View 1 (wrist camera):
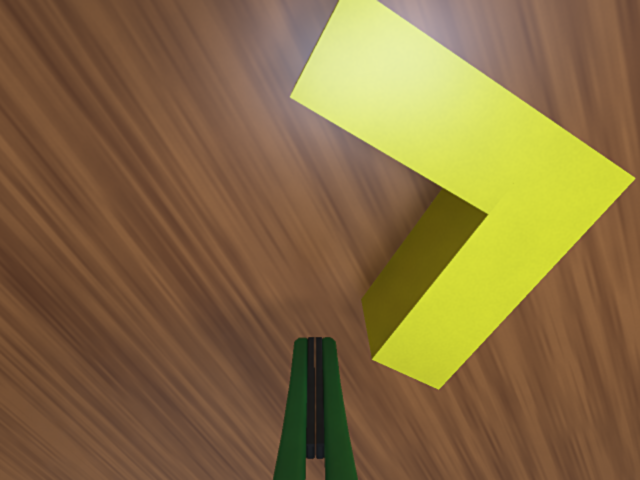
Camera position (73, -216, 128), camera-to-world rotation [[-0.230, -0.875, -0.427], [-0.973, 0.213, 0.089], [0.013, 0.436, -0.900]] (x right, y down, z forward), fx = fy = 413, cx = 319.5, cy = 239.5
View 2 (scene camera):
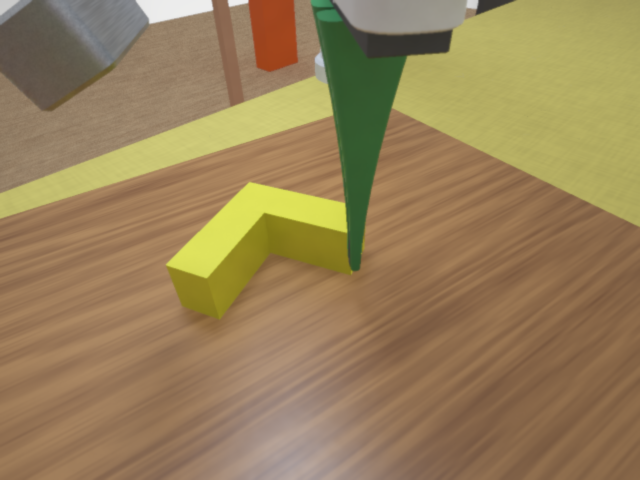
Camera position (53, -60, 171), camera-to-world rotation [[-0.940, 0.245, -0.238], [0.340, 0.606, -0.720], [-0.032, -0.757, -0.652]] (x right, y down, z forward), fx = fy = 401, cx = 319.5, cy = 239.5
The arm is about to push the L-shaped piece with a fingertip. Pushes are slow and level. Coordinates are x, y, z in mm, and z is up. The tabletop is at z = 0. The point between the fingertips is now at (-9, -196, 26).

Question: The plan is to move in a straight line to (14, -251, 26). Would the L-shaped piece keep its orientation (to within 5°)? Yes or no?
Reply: No

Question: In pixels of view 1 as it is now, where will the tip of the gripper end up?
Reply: (489, 239)

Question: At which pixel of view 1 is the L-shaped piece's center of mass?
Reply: (448, 195)
